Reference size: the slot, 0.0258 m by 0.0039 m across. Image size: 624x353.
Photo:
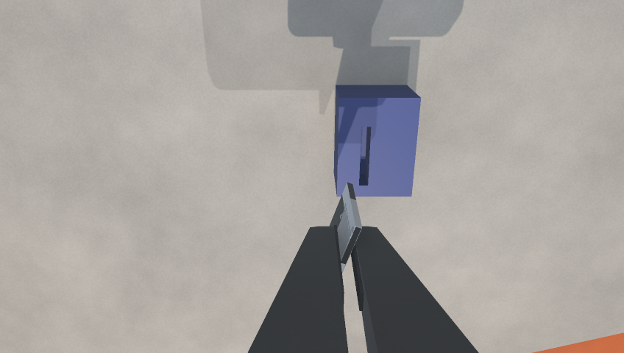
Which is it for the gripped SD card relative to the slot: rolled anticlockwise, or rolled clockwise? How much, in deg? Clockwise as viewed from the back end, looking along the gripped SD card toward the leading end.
clockwise, 19°

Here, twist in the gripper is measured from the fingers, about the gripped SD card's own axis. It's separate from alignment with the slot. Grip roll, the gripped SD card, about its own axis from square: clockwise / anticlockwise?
clockwise

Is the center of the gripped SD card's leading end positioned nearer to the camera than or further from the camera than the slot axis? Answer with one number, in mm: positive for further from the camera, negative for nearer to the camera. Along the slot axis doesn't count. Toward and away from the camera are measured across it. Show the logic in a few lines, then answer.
Leading end at [338, 211], slot at [364, 157]
Gap along the axis ≈ 28.8 mm
Pushed straight in, it lands at [334, 180]
Its miss has a component of 16.7 px further from the camera
Scale that way ≈ 2.21 px/mm
Offset = 16.7 / 2.21 = 7.6 mm
Answer: 7.6
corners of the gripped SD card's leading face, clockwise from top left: [347, 181], [352, 183], [329, 239], [324, 238]
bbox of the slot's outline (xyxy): [358, 126, 371, 185]
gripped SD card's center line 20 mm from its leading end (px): [341, 239]
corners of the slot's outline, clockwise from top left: [361, 126], [371, 126], [368, 185], [358, 185]
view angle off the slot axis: 21°
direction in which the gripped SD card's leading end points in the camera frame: [0.00, -0.38, 0.93]
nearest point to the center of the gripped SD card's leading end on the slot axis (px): [374, 184]
